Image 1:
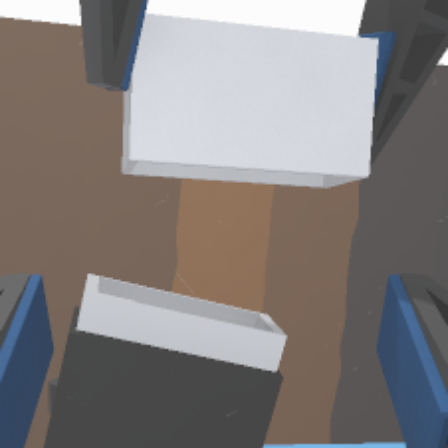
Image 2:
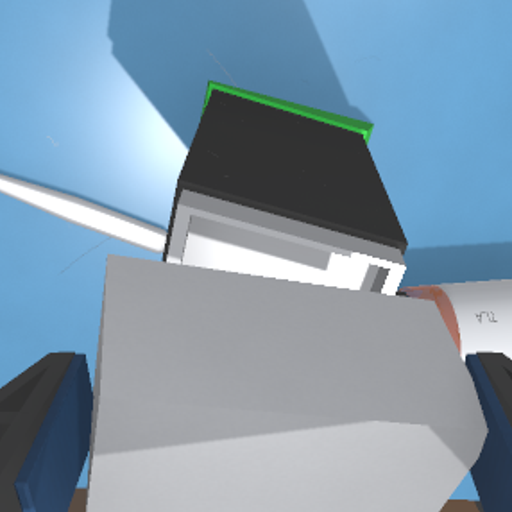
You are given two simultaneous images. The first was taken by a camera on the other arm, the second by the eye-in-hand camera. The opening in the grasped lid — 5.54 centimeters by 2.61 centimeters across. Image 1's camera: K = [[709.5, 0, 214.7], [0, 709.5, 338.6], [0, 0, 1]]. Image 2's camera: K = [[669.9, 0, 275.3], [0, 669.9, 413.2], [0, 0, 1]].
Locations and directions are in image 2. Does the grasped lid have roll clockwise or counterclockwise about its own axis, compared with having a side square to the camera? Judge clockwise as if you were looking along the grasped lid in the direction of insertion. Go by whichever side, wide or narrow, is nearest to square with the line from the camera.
Clockwise
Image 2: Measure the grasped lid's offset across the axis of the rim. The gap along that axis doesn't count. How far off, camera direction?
6 mm too close to the camera.
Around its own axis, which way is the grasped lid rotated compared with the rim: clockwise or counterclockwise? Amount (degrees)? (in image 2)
Counterclockwise, 1°
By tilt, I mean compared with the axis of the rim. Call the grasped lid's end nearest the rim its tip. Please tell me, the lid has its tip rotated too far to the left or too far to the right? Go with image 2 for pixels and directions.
Too far to the left.
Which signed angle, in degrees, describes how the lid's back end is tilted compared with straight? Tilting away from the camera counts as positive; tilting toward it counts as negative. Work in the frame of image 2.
+11°
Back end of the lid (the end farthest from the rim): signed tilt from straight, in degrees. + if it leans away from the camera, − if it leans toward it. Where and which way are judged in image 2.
11°
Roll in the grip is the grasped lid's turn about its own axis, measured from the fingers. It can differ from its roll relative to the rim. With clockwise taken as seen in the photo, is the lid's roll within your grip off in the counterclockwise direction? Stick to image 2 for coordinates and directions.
No
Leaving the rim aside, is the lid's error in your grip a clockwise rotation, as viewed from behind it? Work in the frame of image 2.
Yes
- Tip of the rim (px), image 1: [184, 303]
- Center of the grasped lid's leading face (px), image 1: [239, 175]
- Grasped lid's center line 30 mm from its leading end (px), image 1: [245, 57]
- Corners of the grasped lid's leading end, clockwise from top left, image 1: [129, 160], [368, 177], [327, 188], [121, 174]
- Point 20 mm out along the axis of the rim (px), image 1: [201, 233]
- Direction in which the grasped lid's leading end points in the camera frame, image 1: [-0.05, 0.99, 0.11]
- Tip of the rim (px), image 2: [279, 285]
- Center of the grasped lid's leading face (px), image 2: [261, 343]
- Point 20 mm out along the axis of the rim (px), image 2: [280, 325]
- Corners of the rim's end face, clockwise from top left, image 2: [177, 203], [406, 266], [368, 356], [158, 303]
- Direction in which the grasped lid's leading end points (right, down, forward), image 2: [-0.14, -0.73, 0.67]
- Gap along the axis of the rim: 37 mm
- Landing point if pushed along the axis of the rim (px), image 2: [263, 263]
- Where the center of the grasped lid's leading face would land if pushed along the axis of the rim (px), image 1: [204, 311]
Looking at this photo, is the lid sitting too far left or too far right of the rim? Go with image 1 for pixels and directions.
It's sitting too far right.
